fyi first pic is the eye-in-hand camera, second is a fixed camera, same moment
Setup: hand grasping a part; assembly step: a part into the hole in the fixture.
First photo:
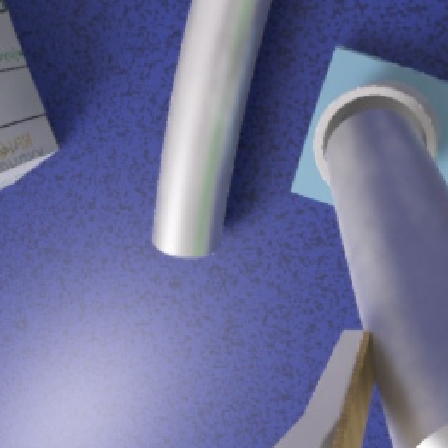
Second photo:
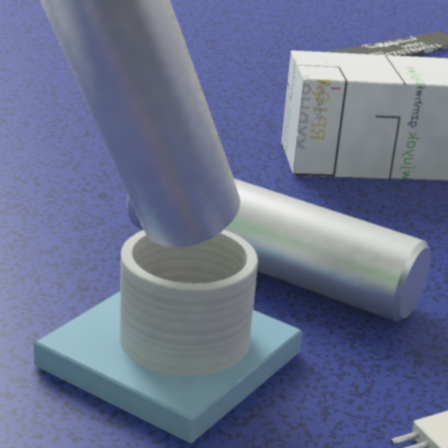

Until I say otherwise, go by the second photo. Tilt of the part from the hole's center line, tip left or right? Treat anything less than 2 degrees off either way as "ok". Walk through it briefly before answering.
Tip at x=193, y=216
50 mm back along its center line: x=138, y=81
If it were straight, that would be at x=203, y=59
The difference has a component of 62.1 px left
At about 3.62 px/mm, that's 62.1 / 3.62 = 17.2 mm
Its tail end leans asin(17.2 / 50) = 20° that way, so its tip points right
=> right

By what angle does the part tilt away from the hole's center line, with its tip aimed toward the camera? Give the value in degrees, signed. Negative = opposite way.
-13
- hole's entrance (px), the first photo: x=374, y=147
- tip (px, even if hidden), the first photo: x=373, y=151
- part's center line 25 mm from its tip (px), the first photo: x=387, y=189
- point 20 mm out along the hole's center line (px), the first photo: x=364, y=157
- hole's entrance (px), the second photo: x=190, y=254
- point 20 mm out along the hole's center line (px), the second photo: x=193, y=196
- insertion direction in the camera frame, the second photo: [-0.10, 0.87, 0.49]
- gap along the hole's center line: 14.1 mm
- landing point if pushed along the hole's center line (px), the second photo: x=191, y=257
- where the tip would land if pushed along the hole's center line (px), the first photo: x=379, y=144

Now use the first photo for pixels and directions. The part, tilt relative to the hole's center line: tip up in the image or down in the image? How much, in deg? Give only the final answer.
17 degrees up

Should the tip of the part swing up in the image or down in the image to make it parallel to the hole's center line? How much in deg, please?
17 degrees down

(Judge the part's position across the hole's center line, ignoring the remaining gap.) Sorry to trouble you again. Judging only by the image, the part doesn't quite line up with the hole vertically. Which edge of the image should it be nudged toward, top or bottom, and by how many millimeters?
Bottom, 0.8 mm

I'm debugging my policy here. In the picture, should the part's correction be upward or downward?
Downward

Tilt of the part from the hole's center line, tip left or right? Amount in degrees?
17 degrees left
